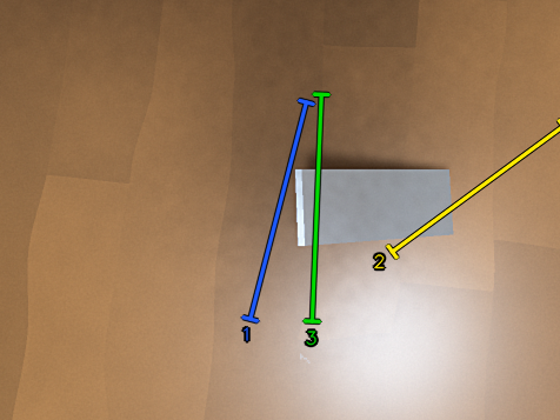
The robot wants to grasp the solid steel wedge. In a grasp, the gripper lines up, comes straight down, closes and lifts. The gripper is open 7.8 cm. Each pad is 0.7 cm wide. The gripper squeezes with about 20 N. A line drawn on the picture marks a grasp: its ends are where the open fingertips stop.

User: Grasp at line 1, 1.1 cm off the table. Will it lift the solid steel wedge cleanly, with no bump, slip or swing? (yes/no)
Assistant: no
